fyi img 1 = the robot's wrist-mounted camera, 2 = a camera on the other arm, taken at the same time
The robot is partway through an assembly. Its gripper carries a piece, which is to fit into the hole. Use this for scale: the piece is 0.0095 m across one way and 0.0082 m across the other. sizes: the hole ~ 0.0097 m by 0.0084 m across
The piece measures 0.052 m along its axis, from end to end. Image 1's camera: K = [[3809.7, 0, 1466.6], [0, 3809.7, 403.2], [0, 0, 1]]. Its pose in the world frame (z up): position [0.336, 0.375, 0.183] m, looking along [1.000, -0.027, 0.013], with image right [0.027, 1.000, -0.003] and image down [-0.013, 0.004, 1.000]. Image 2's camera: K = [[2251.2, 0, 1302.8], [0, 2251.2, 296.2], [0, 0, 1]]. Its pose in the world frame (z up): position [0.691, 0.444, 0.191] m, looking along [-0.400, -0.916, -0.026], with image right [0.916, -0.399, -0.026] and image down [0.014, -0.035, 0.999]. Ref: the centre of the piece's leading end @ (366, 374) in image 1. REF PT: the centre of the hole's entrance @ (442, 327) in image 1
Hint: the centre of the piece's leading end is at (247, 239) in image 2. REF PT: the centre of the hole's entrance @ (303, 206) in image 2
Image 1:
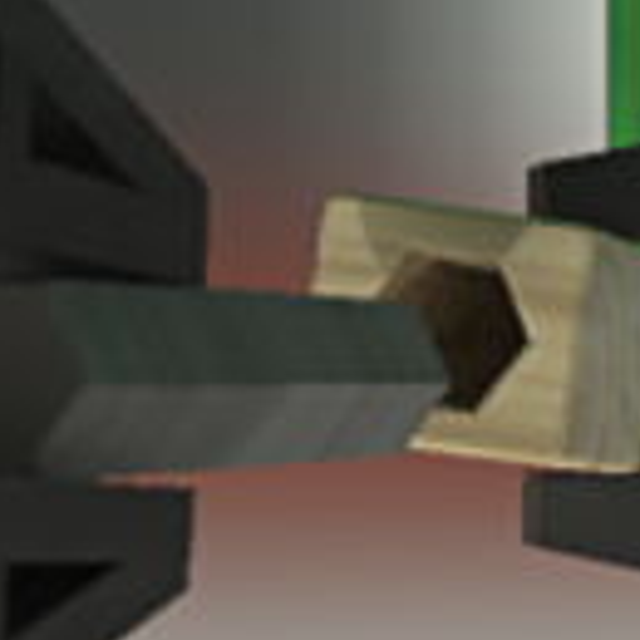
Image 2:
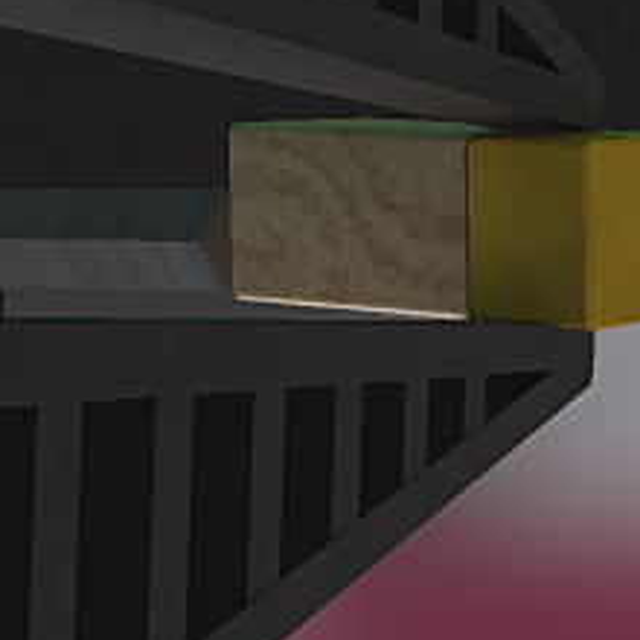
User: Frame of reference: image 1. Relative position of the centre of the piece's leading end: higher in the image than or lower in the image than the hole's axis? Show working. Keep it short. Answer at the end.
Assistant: Tip at (366, 374), hole at (442, 327)
Gap along the axis ≈ 7.7 mm
Pushed straight in, it lands at (403, 381)
Its miss has a component of 53.5 px down in the image
Scale that way ≈ 17.98 px/mm
Offset = 53.5 / 17.98 = 3.0 mm
So: lower

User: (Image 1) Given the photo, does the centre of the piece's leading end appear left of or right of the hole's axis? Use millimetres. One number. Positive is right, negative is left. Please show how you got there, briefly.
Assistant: Tip at (366, 374), hole at (442, 327)
Gap along the axis ≈ 7.7 mm
Pushed straight in, it lands at (403, 381)
Its miss has a component of 38.9 px left
Scale that way ≈ 18.11 px/mm
Offset = 38.9 / 18.11 = 2.1 mm
So: -2.1

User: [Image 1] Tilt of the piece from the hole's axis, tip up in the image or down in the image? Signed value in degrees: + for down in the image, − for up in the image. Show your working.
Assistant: Tip at (366, 374)
30 mm back along its center line: (171, 375)
If it were straight, that would be at (190, 344)
The difference has a component of 31.0 px down in the image
At about 21.89 px/mm, that's 31.0 / 21.89 = 1.4 mm
Its tail end leans asin(1.4 / 30) = 3° that way, so its tip points up in the image
So: -3

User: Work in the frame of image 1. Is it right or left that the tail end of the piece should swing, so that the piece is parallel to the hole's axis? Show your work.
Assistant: Tip at (366, 374)
30 mm back along its center line: (171, 375)
If it were straight, that would be at (190, 344)
The difference has a component of 19.2 px left
At about 22.07 px/mm, that's 19.2 / 22.07 = 0.9 mm
Its tail end leans asin(0.9 / 30) = 2° that way, so its tip points right
So: right

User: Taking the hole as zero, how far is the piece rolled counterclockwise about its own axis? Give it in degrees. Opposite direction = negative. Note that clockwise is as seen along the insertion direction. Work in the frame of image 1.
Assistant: +2
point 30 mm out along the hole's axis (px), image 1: (287, 291)
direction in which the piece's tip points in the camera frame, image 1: [0.01, -0.01, 1.00]
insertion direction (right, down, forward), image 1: [-0.02, 0.04, 1.00]
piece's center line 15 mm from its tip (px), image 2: (114, 237)
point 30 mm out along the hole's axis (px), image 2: (27, 187)
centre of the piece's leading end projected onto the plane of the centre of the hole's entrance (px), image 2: (321, 245)
